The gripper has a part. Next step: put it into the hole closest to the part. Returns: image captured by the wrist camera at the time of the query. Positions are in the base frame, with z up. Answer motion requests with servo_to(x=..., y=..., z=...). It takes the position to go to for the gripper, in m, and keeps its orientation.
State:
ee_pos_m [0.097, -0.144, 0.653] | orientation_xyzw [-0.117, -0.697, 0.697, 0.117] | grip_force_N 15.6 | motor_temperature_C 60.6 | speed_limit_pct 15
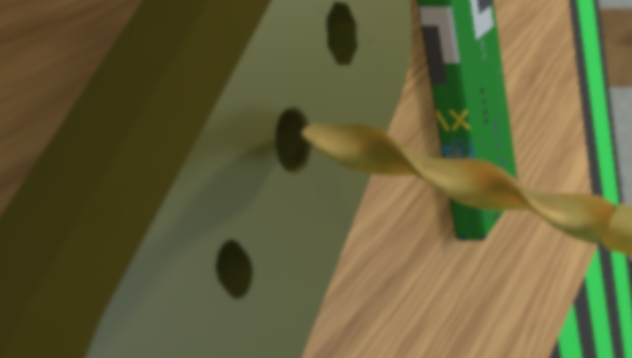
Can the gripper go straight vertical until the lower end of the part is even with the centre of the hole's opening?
servo_to(x=0.097, y=-0.144, z=0.651)
